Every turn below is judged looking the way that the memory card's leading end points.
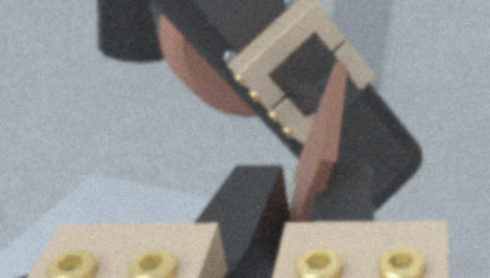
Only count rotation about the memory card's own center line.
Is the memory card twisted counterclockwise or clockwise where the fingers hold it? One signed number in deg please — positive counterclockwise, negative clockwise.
-23
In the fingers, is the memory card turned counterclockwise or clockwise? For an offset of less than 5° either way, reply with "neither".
clockwise
